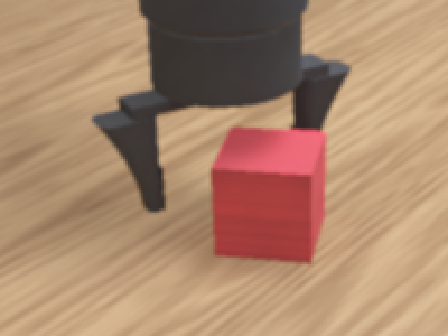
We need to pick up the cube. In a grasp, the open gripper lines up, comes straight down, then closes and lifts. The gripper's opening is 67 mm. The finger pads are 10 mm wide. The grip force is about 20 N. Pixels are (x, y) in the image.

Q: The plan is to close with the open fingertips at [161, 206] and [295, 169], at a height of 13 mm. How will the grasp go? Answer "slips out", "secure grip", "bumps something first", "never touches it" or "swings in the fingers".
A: slips out
